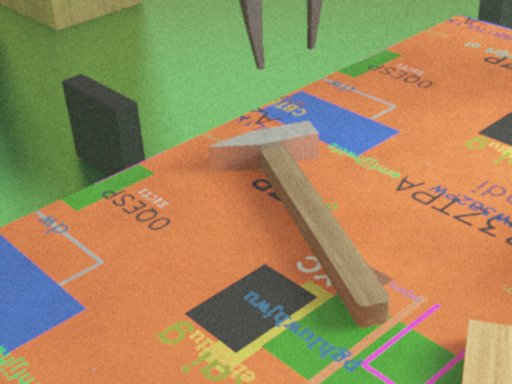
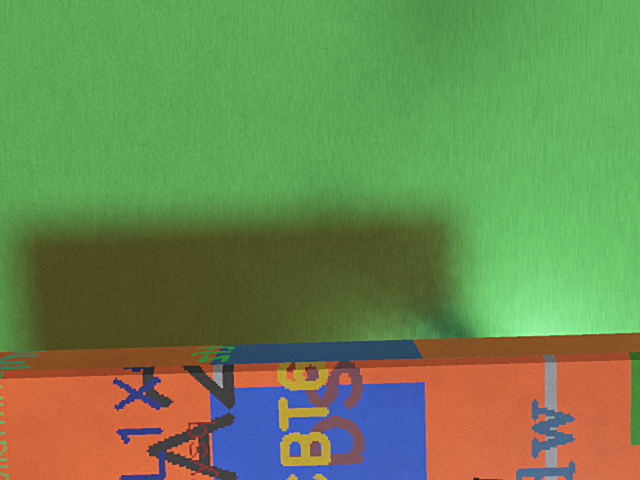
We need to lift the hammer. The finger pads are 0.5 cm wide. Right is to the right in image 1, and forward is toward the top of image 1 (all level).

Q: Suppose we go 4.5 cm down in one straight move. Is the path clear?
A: Yes.
